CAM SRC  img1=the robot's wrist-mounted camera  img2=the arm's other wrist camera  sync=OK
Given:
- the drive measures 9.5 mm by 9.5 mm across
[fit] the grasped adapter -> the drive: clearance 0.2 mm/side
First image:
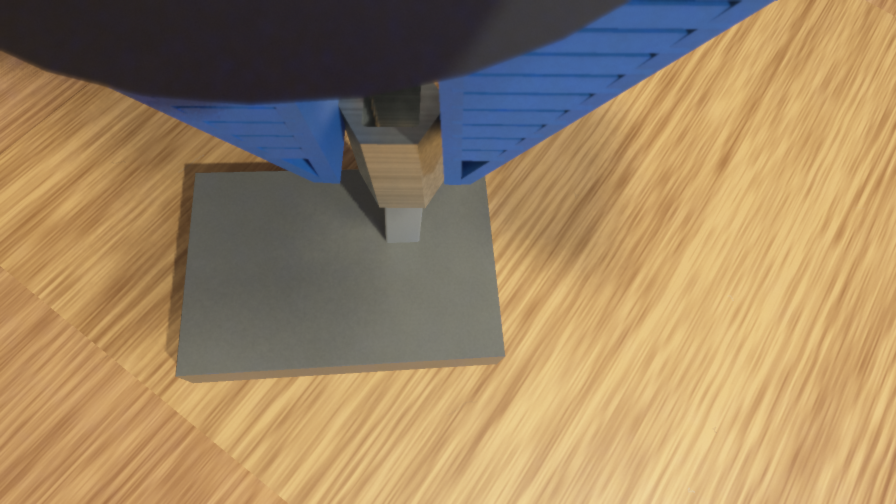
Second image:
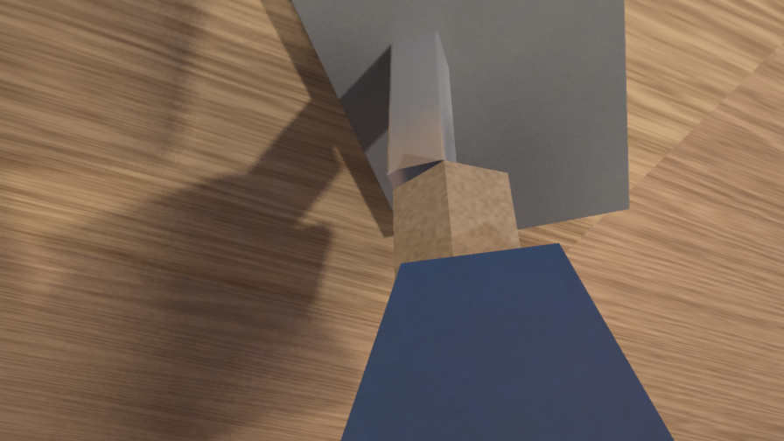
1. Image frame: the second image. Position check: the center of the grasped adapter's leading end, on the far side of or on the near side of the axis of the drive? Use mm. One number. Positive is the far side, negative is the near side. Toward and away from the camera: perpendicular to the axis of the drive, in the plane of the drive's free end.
-0.9
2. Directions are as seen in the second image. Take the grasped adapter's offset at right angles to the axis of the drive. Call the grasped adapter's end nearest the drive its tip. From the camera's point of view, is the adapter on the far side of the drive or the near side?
The near side
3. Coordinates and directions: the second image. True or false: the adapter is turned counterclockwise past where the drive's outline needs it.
False
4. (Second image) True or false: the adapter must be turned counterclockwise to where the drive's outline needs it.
True
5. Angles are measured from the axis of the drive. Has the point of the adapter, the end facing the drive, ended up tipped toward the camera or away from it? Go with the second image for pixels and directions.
Toward the camera
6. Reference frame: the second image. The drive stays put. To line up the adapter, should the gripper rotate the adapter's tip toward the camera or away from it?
Rotate the tip 5.6° away from the camera.
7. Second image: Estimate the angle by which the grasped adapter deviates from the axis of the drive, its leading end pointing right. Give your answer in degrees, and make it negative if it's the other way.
-1.3
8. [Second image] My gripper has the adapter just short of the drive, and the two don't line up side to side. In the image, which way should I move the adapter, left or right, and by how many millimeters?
Left, 4.4 mm
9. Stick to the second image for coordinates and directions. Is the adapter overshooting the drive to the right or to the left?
right
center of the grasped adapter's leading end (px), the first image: (404, 173)
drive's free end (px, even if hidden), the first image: (403, 164)
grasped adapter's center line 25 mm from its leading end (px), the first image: (392, 104)
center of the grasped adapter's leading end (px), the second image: (453, 200)
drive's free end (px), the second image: (424, 186)
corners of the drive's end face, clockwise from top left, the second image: (385, 172), (446, 158), (460, 200), (404, 211)
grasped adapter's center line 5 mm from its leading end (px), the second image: (456, 227)
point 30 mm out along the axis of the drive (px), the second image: (429, 360)
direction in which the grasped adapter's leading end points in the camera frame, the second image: [-0.02, -0.81, 0.58]
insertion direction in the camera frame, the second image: [0.02, -0.75, 0.66]
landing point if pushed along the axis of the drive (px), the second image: (452, 181)
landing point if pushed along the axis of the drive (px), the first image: (404, 182)
